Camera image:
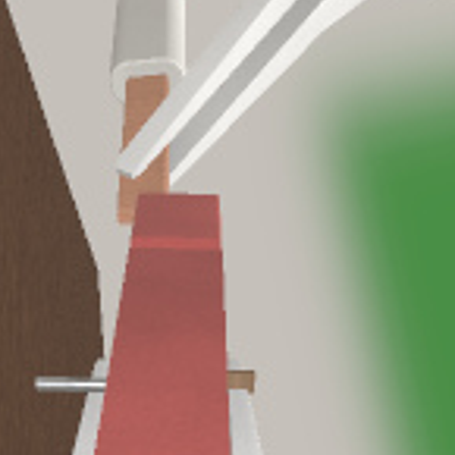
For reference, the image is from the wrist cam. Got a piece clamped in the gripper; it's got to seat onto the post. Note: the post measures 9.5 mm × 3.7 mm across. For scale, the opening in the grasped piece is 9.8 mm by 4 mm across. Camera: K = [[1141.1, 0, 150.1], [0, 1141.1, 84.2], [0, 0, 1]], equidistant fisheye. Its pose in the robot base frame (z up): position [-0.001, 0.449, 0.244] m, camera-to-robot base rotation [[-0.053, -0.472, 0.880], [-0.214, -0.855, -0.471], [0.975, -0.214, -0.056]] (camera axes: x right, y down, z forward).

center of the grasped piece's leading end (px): (178, 216)
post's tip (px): (142, 215)
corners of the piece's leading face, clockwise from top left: (137, 192), (219, 193), (218, 240), (137, 239)
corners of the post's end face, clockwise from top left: (116, 209), (166, 204), (169, 220), (118, 225)
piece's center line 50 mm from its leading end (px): (170, 336)
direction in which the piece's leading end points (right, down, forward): [0.04, -0.24, 0.97]
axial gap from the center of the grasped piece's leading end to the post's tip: 1.5 mm
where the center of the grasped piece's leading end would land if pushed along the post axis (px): (178, 212)
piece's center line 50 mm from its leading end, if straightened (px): (179, 410)
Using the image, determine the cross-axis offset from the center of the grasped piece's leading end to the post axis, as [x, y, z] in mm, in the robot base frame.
[0.5, 0.7, -6.6]
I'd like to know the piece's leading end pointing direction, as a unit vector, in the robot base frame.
[0.96, -0.27, 0.04]
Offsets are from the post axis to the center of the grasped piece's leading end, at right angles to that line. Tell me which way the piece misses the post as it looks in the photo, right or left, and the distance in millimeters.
Right, 6.6 millimeters
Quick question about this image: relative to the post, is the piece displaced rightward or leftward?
It's displaced rightward.
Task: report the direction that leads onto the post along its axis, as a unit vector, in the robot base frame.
[1.00, 0.00, 0.07]
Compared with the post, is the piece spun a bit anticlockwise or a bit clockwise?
clockwise
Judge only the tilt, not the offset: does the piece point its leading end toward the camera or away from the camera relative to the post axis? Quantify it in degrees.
away, 15.4°
